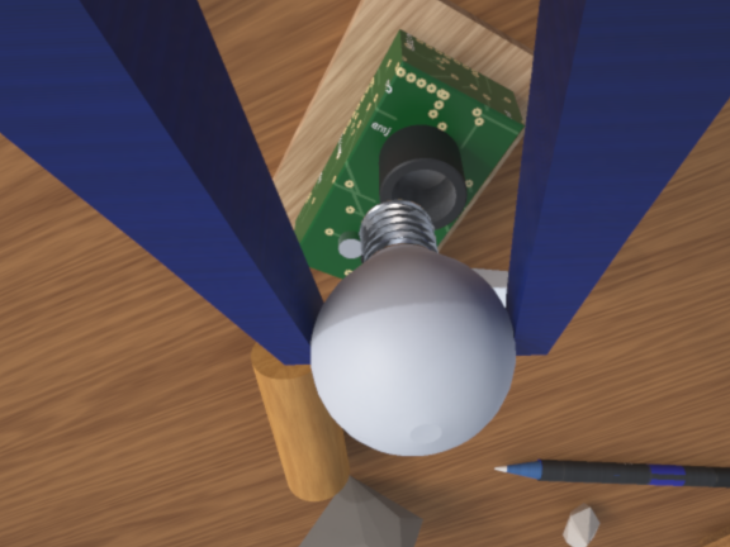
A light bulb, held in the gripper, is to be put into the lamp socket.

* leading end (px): (396, 228)
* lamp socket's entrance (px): (423, 197)
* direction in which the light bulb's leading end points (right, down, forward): [-0.15, -0.66, 0.74]
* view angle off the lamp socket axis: 34°
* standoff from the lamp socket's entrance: 22.5 mm
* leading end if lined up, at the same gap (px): (430, 262)
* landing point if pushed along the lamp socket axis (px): (393, 164)
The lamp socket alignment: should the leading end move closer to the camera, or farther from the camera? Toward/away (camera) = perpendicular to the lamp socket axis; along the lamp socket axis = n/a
farther
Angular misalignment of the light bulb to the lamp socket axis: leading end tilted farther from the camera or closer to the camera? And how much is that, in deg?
0°
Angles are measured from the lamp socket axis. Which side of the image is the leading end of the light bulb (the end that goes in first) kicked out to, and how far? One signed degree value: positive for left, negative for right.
3°
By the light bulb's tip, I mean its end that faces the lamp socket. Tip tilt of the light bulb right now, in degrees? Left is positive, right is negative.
+3°
